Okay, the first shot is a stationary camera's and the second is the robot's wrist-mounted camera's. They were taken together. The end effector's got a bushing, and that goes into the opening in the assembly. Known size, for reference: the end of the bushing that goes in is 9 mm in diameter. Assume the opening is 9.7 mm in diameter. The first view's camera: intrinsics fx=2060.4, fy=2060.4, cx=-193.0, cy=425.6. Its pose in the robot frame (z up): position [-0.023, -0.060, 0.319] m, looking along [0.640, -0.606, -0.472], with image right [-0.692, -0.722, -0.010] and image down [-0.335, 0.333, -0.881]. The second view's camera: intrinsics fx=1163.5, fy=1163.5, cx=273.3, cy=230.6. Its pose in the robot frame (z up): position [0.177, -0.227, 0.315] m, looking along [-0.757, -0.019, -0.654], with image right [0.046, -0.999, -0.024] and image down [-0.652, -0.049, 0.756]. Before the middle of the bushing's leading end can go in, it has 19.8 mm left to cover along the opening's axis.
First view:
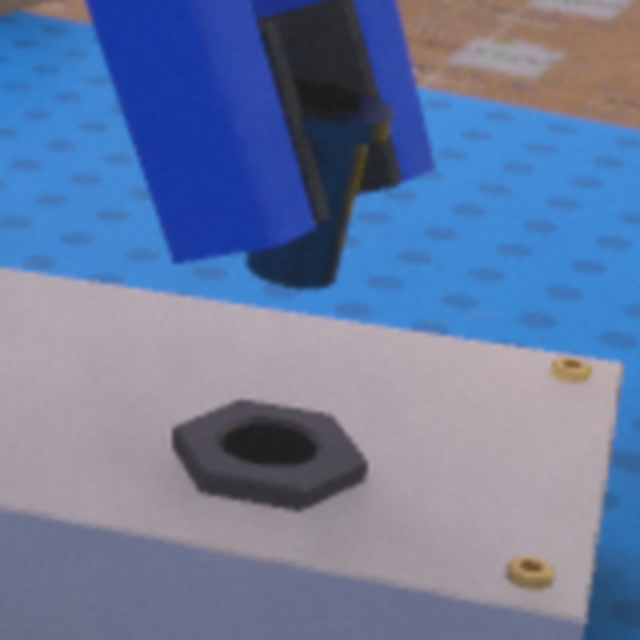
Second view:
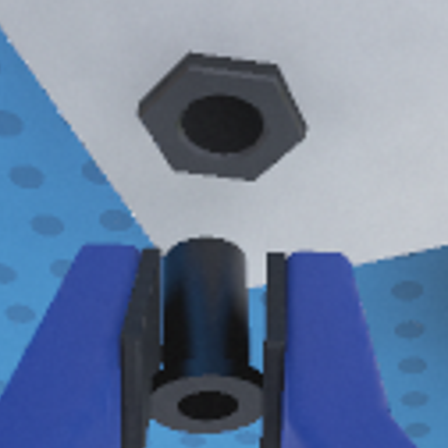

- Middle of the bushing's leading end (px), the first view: (290, 270)
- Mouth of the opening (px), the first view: (269, 441)
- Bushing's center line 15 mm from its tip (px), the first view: (323, 126)
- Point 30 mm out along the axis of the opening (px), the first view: (299, 168)
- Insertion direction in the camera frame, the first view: [0.01, 0.88, 0.47]
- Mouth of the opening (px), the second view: (222, 128)
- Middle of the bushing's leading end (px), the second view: (204, 261)
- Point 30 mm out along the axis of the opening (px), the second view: (206, 334)
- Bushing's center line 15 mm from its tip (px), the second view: (207, 384)
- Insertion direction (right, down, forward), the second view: [0.02, -0.76, 0.65]
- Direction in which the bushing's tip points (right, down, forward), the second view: [-0.05, -0.80, 0.59]
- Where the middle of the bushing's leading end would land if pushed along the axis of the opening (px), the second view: (215, 133)
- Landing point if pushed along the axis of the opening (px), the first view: (271, 446)

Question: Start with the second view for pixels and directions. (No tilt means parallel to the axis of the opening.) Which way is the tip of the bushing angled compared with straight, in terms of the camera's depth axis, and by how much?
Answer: Toward the camera, 4°

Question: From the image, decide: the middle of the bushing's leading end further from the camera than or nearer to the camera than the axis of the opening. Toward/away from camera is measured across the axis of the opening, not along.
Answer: Further

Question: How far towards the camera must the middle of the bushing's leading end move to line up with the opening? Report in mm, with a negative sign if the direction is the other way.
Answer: 0.8

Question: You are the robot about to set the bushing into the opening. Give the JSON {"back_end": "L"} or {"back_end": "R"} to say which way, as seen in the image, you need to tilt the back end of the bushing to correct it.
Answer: {"back_end": "L"}

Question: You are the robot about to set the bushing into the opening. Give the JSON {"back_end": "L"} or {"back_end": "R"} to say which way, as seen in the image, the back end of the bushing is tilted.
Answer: {"back_end": "R"}
